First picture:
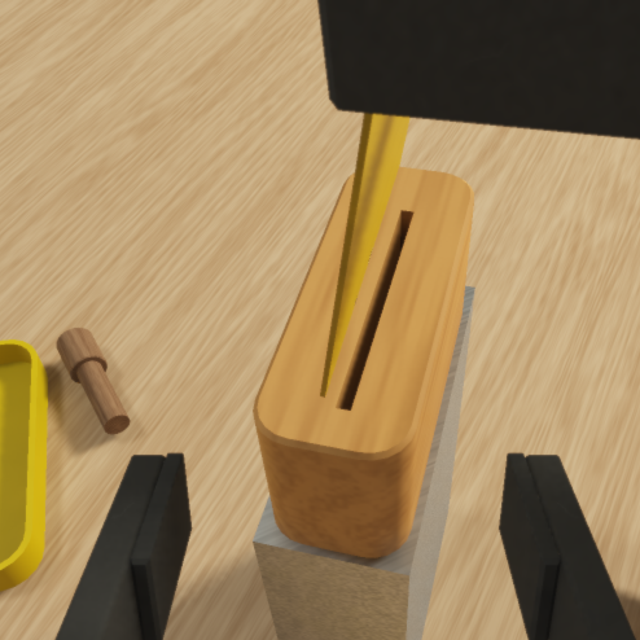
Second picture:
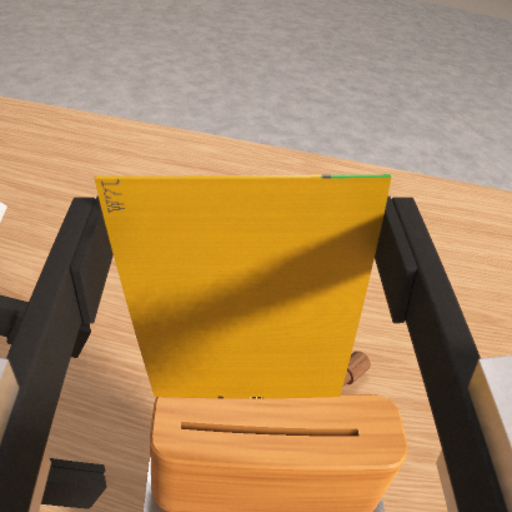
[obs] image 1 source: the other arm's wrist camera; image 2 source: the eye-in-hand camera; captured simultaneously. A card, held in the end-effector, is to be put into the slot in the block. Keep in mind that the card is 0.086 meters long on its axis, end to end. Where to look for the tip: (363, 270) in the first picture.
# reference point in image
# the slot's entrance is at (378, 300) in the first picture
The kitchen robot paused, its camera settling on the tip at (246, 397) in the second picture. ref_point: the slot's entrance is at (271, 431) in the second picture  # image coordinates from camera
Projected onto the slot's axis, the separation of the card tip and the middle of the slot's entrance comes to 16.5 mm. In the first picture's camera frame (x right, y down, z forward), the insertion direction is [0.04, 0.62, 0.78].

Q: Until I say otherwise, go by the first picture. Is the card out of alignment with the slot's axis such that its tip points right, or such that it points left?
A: left
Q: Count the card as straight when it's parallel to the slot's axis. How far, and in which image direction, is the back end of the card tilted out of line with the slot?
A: 8.0° to the right
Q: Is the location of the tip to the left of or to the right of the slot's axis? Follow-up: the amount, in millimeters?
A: left, 3 mm
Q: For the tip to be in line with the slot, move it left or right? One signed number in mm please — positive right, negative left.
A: 3
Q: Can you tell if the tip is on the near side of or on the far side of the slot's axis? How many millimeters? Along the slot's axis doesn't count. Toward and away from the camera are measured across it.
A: near side, 9 mm
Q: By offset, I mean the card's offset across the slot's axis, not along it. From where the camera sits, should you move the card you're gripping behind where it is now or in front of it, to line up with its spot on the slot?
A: Behind
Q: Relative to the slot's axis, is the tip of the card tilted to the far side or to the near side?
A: far side
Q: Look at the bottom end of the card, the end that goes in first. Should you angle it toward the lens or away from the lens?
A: toward
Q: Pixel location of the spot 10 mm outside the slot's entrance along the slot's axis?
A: (378, 262)
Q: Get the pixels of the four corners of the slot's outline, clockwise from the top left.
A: (401, 210), (414, 211), (350, 410), (335, 408)
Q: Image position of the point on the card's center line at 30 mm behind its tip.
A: (388, 141)
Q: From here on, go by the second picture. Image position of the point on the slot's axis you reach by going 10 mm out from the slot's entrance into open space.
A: (275, 413)
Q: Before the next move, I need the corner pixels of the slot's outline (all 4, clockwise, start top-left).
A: (181, 421), (357, 429), (359, 436), (180, 428)
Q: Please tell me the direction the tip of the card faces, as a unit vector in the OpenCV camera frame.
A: [0.01, 0.77, 0.64]
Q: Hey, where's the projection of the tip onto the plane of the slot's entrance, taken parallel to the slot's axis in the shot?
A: (241, 428)
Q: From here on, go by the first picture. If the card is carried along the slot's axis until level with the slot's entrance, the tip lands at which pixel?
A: (365, 333)
